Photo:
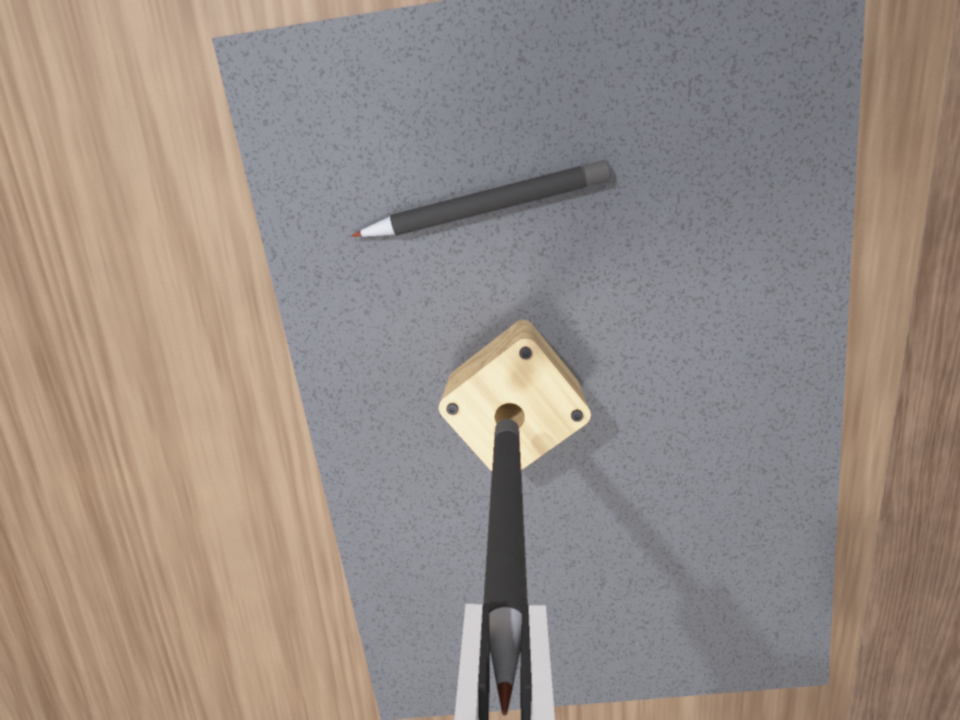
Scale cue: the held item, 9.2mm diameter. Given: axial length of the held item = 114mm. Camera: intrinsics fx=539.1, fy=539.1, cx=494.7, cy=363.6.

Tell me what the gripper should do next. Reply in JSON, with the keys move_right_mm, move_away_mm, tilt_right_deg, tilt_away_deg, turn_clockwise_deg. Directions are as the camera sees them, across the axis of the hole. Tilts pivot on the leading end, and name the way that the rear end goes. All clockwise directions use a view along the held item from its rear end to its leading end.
{"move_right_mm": 1.0, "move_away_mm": 6.4, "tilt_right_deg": 0, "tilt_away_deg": 0, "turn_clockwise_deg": 0}

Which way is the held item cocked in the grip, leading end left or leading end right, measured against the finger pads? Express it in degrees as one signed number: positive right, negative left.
0
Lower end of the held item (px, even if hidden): (507, 429)
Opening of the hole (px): (509, 417)
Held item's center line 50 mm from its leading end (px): (506, 502)
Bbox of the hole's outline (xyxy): [494, 402, 525, 431]
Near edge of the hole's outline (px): (509, 402)
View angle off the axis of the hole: 22 degrees
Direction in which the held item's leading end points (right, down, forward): [0.02, -0.29, 0.96]
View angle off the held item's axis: 24 degrees
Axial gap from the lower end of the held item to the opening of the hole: 27.5 mm
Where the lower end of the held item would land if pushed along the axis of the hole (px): (507, 402)
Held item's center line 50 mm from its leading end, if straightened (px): (506, 502)
